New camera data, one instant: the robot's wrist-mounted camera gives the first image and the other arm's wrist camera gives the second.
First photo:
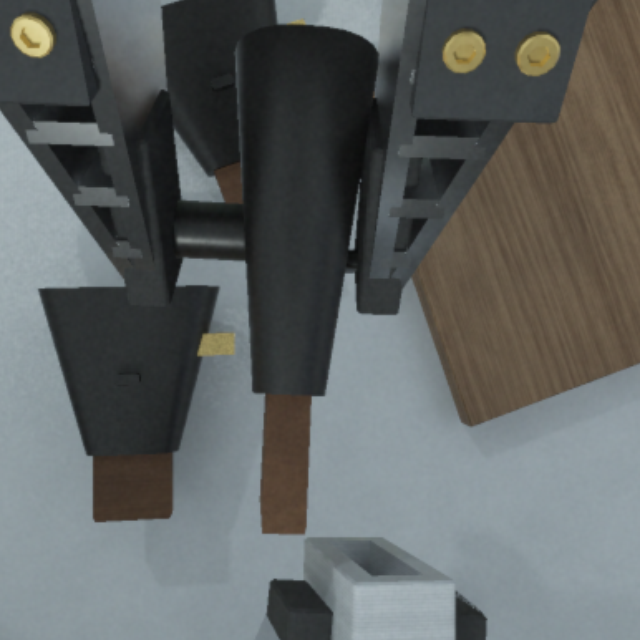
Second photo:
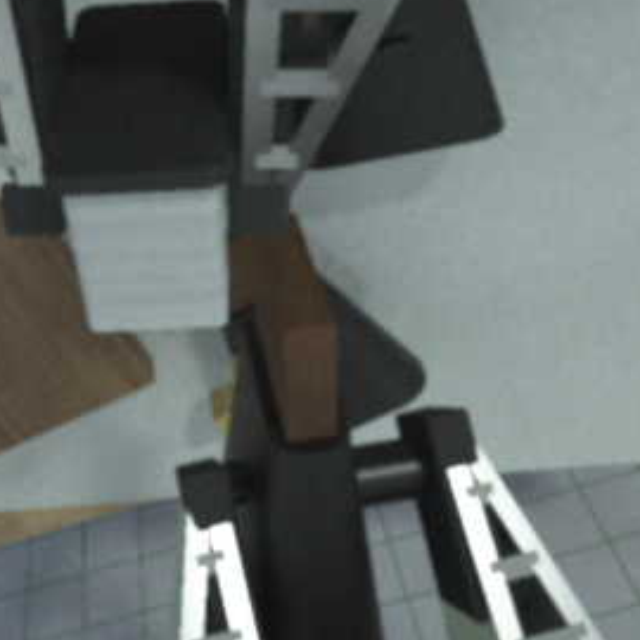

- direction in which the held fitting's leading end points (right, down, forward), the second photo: [-0.07, -0.79, -0.61]
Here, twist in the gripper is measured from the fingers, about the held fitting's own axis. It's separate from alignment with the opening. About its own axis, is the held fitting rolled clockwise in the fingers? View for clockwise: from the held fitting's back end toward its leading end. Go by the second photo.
no
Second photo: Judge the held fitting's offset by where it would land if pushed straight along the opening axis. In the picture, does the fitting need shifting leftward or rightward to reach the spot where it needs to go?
It needs shifting leftward.
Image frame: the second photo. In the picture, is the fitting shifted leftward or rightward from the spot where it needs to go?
It's shifted rightward.
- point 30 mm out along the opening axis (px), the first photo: (374, 377)
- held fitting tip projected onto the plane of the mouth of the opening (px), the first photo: (278, 558)
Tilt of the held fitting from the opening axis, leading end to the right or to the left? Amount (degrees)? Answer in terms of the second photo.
0 degrees
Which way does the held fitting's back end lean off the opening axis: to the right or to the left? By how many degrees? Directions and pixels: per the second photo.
0 degrees
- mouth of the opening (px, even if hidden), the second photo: (164, 236)
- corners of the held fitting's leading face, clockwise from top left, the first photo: (260, 506), (295, 507), (304, 534), (262, 533)
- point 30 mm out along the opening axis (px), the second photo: (183, 387)
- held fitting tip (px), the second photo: (290, 267)
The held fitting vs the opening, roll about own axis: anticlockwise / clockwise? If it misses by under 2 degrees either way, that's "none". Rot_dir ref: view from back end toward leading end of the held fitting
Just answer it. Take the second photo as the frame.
clockwise
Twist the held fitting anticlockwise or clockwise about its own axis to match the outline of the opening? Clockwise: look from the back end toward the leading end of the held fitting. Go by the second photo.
anticlockwise
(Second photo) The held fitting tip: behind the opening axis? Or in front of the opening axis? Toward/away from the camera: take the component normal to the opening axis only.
in front
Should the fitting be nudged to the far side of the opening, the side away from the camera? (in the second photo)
Yes
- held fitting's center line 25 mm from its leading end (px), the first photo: (287, 366)
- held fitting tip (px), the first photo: (280, 519)
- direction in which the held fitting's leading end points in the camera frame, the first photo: [-0.04, 0.99, -0.14]
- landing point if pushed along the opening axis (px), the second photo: (289, 233)
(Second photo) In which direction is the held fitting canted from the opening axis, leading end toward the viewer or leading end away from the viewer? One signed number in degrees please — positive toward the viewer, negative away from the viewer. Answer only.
-1
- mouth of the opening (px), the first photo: (371, 556)
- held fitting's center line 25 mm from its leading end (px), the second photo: (293, 393)
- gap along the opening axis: 6.1 mm
